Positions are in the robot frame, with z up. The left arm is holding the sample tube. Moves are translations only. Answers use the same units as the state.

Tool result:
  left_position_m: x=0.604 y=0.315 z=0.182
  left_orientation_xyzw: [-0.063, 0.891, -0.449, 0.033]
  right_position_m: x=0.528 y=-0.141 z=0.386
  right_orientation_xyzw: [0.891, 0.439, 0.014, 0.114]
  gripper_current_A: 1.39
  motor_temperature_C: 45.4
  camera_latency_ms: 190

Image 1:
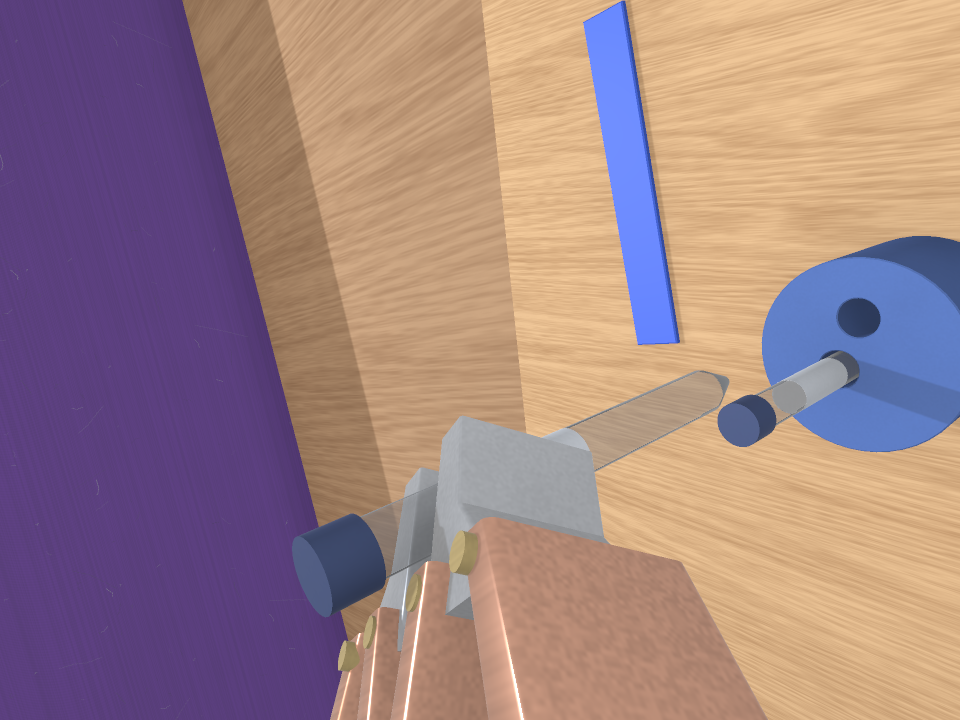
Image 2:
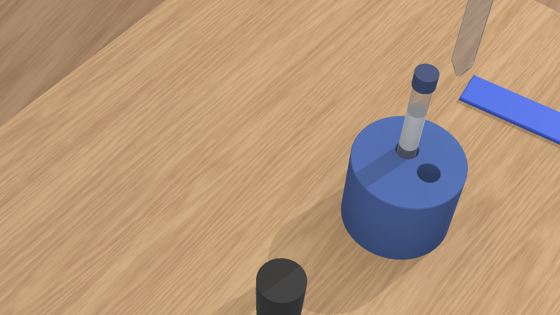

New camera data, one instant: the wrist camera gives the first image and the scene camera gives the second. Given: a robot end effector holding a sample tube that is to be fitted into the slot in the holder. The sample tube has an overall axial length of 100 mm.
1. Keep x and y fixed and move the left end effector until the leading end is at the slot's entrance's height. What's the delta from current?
x=0.000 y=0.000 z=-0.071
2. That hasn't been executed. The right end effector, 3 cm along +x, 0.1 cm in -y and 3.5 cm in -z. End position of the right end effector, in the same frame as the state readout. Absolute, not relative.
x=0.558 y=-0.142 z=0.351
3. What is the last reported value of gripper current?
1.39 A
